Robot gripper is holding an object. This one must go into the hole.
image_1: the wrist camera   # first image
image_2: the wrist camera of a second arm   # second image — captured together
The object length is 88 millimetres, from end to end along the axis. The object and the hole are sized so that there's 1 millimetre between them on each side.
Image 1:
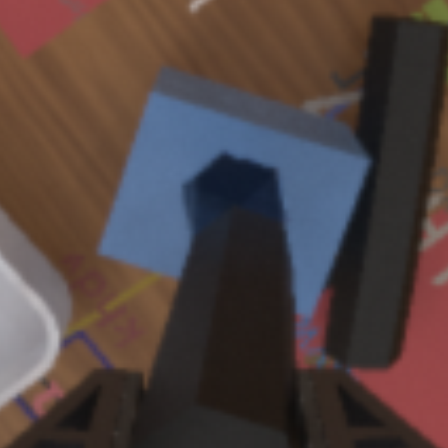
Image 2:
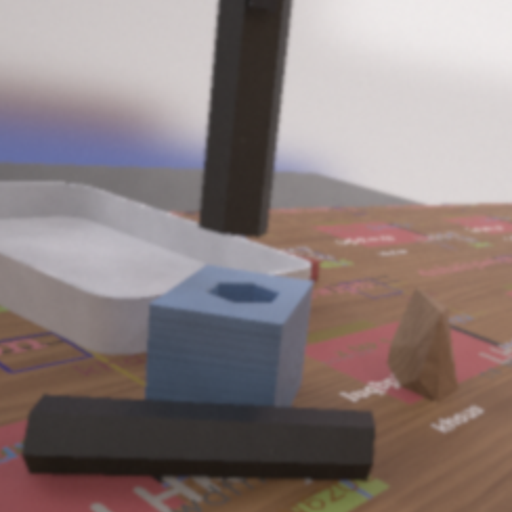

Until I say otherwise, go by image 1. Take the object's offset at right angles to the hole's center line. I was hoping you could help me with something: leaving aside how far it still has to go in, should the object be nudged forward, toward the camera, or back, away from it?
forward
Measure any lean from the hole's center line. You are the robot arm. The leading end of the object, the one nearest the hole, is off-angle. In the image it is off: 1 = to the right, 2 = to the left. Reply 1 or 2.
1
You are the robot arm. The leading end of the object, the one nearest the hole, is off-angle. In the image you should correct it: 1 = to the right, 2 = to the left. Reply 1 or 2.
2
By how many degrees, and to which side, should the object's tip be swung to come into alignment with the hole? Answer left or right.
3 degrees, left
